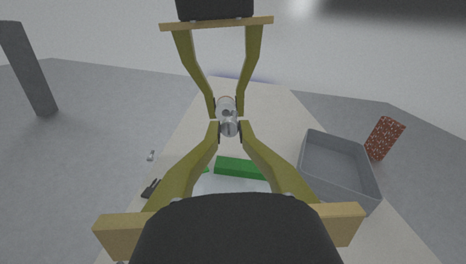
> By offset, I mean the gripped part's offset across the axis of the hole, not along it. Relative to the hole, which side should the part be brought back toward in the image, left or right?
Left
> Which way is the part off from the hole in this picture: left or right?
right
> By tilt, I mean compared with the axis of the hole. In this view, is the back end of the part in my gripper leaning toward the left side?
Yes
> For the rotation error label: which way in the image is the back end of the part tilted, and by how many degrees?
Left, 9°
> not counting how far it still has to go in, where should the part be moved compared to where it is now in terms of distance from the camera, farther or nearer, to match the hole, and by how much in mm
farther, 4.7 mm
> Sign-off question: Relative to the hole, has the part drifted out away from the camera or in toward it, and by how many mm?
In toward the camera, 4.7 mm
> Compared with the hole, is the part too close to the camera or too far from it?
Too close
